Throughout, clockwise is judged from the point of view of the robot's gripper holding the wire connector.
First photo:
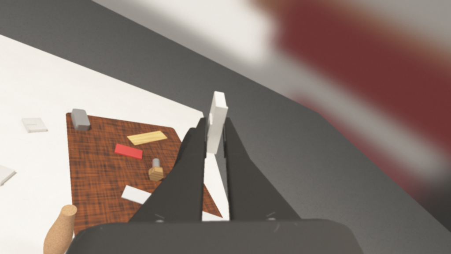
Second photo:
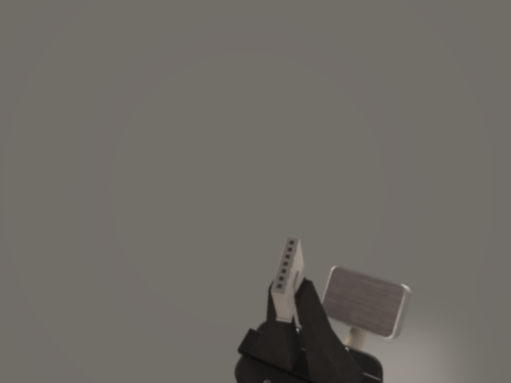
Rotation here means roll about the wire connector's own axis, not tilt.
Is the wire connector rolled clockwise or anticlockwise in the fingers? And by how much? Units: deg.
12.1 deg clockwise
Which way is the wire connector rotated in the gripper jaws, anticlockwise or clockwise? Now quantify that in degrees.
12.1 deg clockwise
